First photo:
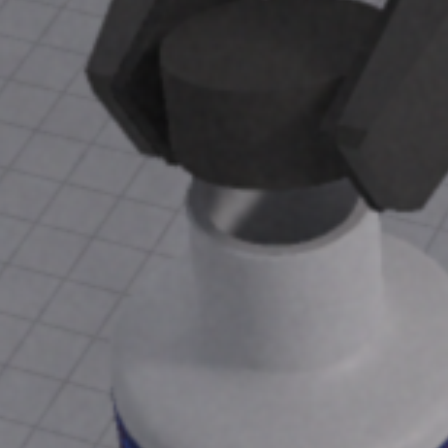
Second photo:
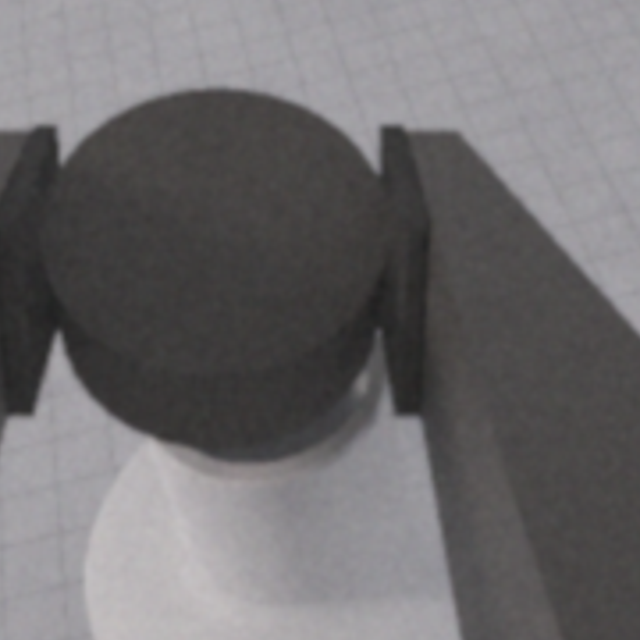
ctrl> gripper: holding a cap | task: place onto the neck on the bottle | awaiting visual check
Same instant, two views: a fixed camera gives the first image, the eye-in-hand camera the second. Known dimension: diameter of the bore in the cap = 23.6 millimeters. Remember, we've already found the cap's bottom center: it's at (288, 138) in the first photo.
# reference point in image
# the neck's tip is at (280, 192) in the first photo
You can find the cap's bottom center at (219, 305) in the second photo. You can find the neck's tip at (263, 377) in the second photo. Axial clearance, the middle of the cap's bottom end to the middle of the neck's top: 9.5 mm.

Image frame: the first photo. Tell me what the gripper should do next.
Swing the cap's top 15° closer to the camera, pivoting on its bottom. Shift the cap 1.4 mm left and 1.5 mm farther from the camera. Then guide it straight on.
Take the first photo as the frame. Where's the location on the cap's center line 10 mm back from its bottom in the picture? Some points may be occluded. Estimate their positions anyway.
(279, 60)
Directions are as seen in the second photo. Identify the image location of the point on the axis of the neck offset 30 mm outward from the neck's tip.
(190, 123)
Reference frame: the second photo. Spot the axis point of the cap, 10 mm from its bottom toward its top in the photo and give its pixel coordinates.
(216, 239)
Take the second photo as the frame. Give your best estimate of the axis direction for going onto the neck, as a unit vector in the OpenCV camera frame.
[0.18, 0.71, 0.68]
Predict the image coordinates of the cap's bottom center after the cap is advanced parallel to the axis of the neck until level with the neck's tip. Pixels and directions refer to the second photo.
(240, 377)
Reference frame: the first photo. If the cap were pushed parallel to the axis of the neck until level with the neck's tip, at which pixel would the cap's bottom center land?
(293, 199)
